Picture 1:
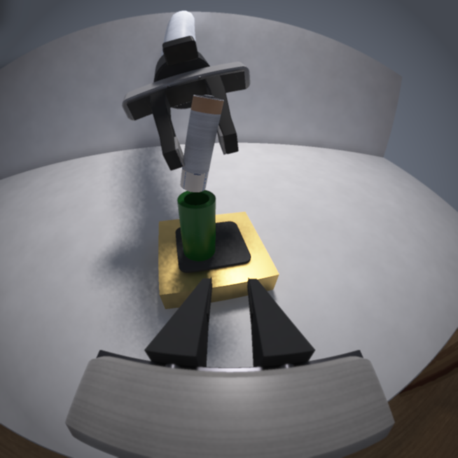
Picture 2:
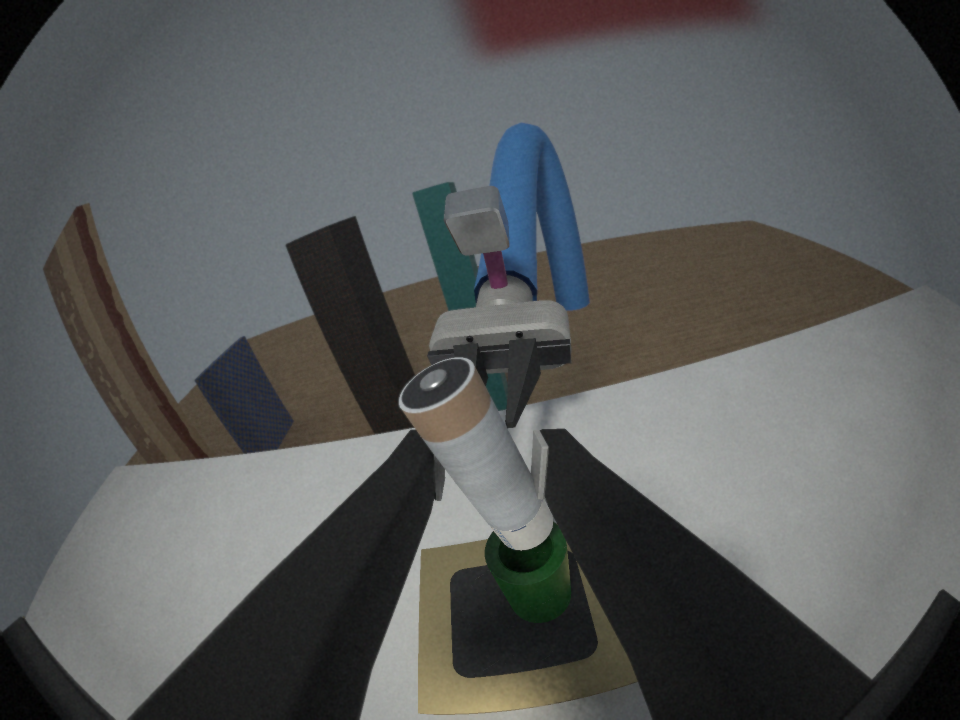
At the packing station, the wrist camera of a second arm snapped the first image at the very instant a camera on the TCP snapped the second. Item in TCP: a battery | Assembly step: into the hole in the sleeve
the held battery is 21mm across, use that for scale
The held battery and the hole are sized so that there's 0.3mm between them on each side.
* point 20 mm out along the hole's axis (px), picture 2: (516, 522)
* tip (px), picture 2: (526, 525)
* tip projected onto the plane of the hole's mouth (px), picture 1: (193, 199)
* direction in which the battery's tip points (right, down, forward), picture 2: [0.41, 0.79, 0.45]
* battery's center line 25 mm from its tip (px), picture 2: (501, 489)
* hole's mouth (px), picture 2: (524, 547)
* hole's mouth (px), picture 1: (196, 197)
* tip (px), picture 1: (193, 186)
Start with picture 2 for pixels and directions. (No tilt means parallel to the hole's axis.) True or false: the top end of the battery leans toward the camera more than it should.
False
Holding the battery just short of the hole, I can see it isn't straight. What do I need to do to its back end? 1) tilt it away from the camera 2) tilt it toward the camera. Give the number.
2
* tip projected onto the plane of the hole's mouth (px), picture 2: (530, 541)
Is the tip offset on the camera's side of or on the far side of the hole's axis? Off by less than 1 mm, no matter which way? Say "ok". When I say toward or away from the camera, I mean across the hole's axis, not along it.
far side
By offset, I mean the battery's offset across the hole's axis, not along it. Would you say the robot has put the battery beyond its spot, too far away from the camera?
Yes
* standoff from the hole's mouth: 13 mm
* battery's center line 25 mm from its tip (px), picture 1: (197, 156)
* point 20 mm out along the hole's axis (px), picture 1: (195, 176)
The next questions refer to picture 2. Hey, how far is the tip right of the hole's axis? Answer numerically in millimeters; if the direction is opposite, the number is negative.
3
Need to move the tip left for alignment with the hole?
yes
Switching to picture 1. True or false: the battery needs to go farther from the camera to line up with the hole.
True
